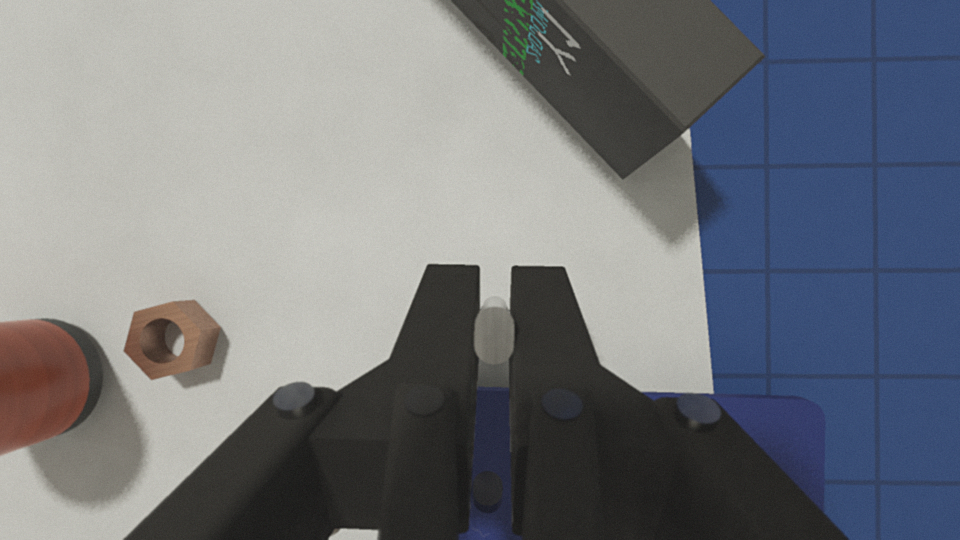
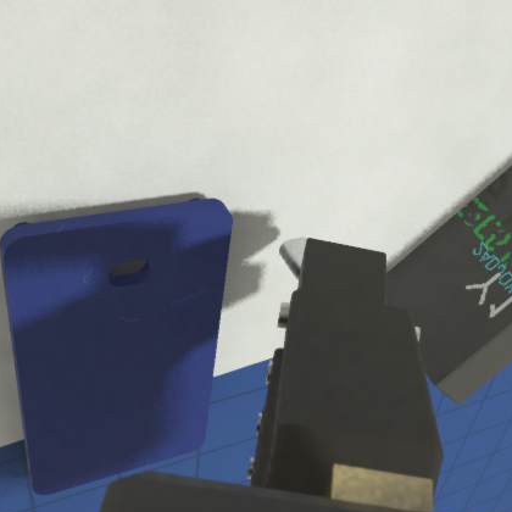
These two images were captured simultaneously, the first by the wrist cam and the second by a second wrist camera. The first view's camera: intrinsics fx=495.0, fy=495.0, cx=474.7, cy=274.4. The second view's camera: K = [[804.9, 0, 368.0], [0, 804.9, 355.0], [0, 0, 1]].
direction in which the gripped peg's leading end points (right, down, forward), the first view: [0.04, 0.01, 1.00]
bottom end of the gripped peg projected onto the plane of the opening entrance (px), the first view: [494, 314]
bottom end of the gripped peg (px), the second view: [294, 247]

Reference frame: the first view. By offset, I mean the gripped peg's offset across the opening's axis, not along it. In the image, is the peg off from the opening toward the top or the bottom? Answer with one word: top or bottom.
top

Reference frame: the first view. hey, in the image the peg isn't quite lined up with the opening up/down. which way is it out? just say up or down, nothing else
up
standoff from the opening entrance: 0.000 m

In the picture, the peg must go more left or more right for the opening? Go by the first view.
More left
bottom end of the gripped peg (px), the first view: [494, 314]

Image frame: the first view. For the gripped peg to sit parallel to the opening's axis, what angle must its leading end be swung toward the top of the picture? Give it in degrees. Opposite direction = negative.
0
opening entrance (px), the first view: [487, 492]
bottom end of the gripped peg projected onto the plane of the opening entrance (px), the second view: [294, 246]
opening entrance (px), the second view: [130, 273]
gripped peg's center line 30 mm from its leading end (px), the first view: [494, 328]
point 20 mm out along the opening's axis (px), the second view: [164, 338]
